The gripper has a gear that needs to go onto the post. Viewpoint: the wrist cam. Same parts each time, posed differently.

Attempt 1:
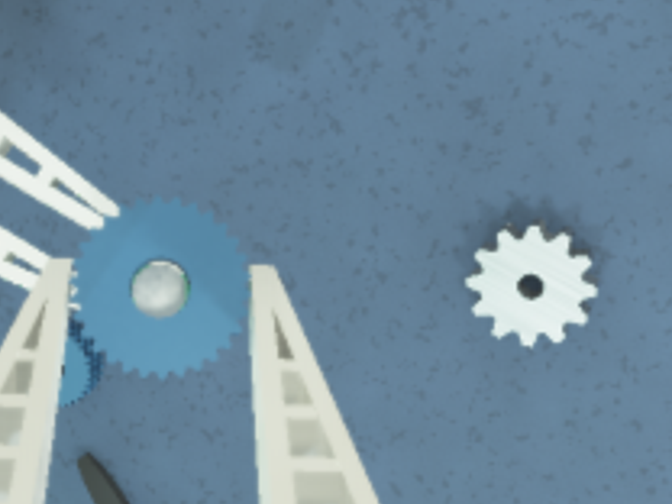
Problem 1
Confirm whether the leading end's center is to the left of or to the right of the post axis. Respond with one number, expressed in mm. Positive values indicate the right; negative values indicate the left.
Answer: 0.1
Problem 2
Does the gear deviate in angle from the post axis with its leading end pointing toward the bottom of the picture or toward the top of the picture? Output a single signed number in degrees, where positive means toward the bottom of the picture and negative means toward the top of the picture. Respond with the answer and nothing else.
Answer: 0
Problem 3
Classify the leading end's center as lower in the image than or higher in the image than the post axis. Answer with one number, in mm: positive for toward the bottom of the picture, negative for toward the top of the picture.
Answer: 0.1

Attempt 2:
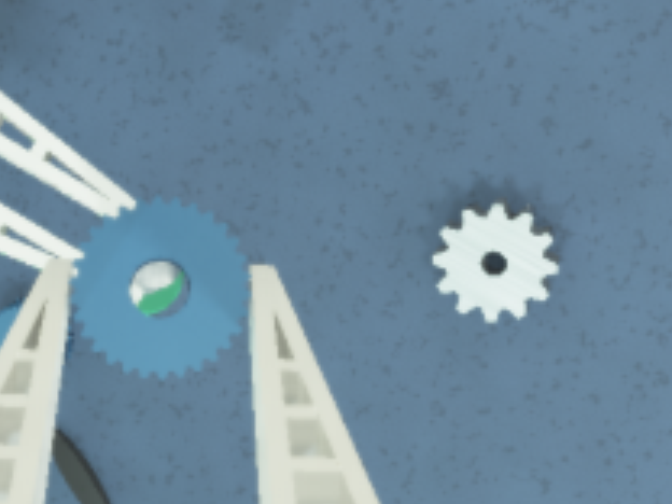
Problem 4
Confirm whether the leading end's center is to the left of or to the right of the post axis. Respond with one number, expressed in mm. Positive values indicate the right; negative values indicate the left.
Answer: 0.0
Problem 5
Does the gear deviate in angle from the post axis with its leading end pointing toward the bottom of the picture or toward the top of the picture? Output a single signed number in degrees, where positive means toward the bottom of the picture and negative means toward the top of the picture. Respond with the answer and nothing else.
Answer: 1
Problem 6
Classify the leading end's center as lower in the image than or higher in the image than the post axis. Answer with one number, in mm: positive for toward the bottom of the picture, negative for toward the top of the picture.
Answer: 4.7

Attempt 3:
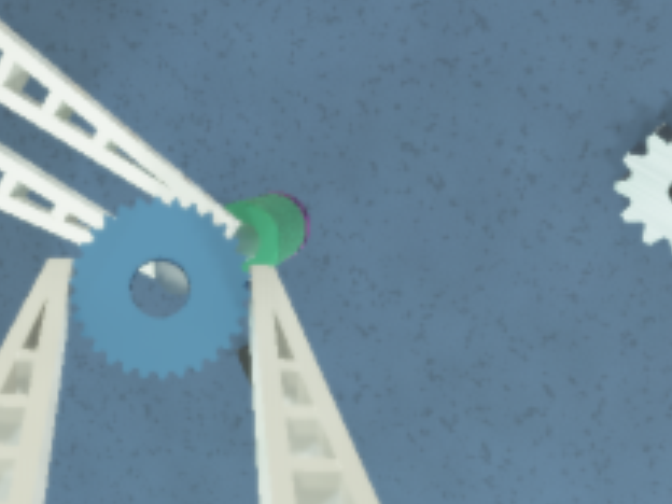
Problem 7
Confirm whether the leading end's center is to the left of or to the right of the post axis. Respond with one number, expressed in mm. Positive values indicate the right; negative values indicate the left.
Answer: 0.0
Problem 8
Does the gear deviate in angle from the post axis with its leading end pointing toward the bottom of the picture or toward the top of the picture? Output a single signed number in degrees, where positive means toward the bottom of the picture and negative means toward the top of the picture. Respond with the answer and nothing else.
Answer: 8
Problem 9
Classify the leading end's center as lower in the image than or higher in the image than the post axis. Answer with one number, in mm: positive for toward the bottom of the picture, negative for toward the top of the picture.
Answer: 1.9

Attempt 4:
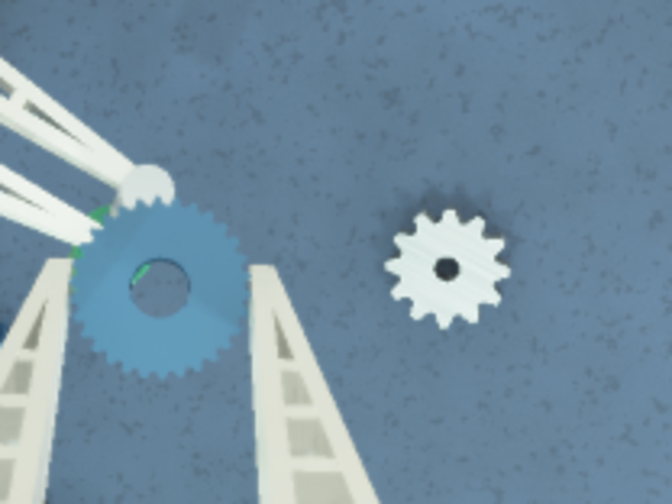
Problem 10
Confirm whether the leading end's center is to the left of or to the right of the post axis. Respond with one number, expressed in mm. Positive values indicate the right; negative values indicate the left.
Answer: 1.0
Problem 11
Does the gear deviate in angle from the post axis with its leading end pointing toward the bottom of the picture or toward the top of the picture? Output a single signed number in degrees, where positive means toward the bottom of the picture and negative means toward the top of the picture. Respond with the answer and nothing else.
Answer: -4
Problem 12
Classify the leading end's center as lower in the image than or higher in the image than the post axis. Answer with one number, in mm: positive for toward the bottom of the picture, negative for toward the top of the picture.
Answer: 15.9

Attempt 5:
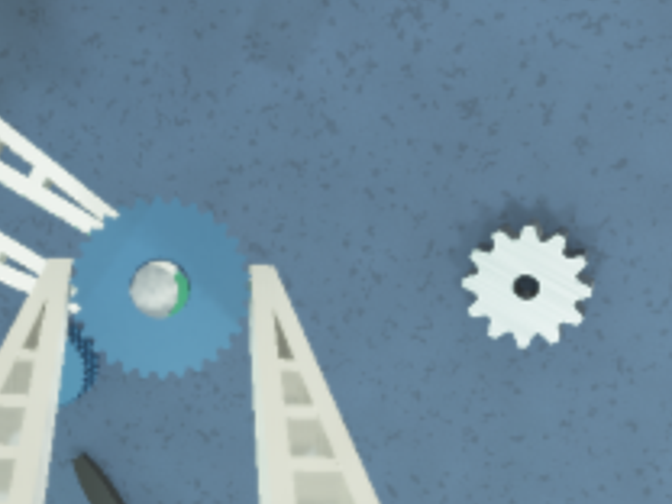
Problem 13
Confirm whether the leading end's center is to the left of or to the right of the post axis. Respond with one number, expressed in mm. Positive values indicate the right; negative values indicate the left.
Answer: 1.4
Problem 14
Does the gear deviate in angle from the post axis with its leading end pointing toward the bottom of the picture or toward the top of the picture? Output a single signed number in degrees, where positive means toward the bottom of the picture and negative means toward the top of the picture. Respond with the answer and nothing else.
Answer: 0
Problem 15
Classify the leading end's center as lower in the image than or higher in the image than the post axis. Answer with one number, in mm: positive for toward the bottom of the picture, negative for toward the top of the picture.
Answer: -0.1

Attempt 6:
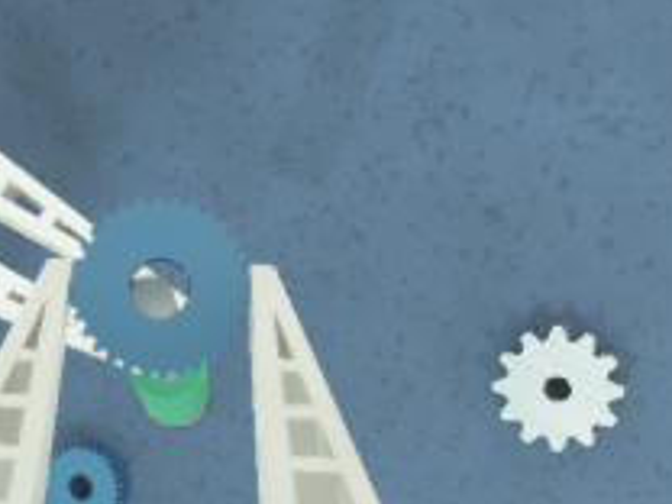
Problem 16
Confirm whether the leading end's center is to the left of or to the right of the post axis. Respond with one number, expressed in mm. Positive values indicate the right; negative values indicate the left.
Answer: 2.0
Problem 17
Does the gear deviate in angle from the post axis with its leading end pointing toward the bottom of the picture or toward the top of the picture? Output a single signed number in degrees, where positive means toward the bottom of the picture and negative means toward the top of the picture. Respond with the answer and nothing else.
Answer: -9
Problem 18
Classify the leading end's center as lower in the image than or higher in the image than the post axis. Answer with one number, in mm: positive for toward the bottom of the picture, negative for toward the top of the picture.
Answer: -0.1
